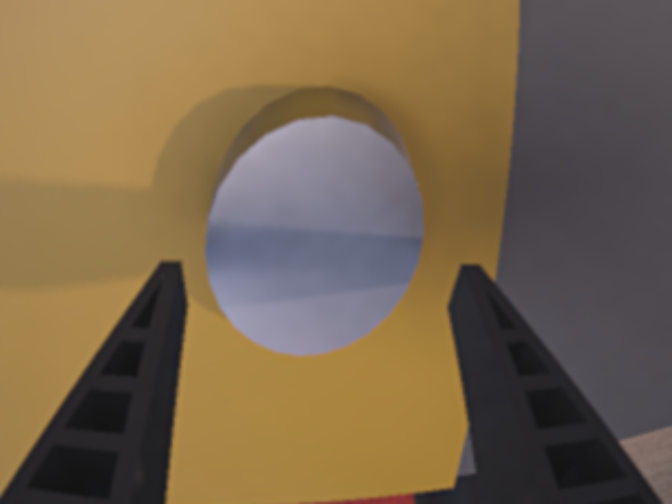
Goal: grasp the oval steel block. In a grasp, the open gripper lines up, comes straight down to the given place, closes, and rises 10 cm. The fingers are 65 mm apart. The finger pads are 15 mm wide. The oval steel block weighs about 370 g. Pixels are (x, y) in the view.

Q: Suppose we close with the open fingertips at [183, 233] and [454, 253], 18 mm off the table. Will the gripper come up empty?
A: Yes.
